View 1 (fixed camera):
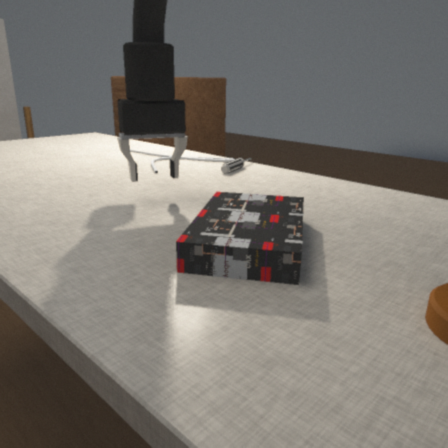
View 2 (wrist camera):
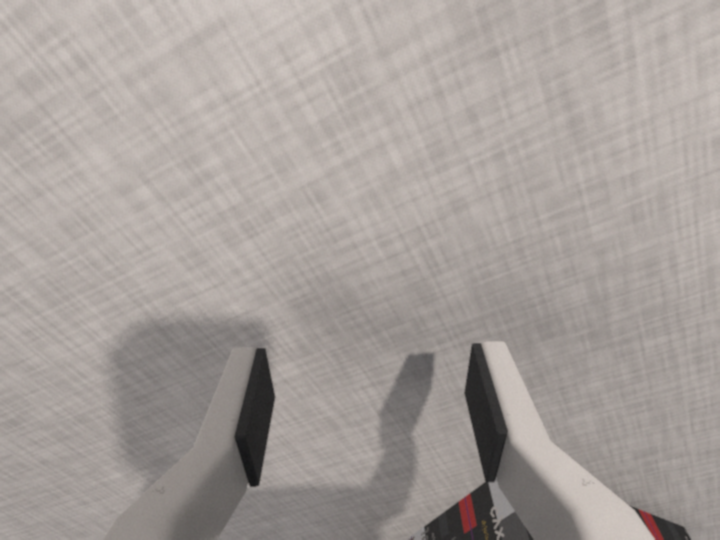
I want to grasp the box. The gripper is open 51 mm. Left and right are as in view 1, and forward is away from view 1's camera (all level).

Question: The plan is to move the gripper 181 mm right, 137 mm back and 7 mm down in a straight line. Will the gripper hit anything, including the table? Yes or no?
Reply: Yes
